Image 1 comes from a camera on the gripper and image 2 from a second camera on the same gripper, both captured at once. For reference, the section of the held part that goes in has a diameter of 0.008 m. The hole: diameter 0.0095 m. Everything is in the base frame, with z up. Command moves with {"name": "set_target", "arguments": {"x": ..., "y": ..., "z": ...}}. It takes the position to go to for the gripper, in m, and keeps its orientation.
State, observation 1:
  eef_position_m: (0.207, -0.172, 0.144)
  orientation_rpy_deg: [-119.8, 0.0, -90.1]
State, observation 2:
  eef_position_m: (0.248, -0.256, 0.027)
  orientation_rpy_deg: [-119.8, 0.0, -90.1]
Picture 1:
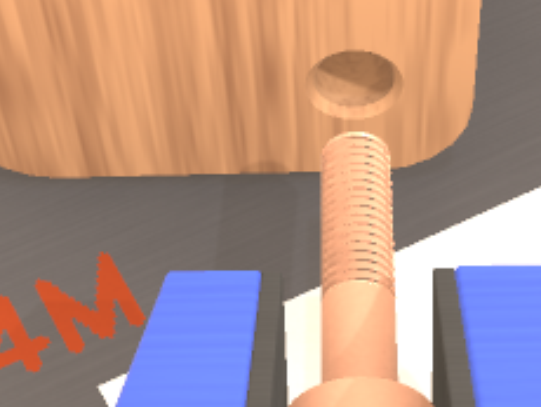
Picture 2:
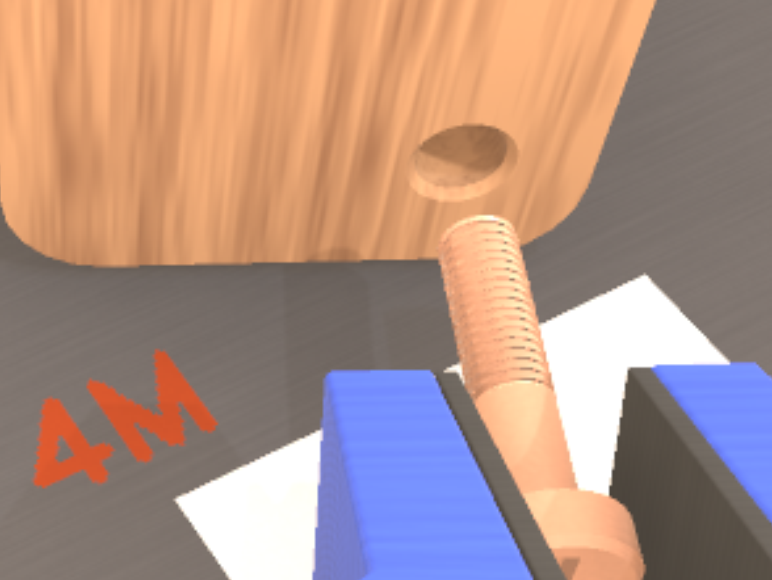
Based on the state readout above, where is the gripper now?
(0.248, -0.256, 0.027)
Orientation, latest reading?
[-119.8, 0.0, -90.1]
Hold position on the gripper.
{"name": "set_target", "arguments": {"x": 0.248, "y": -0.256, "z": 0.027}}
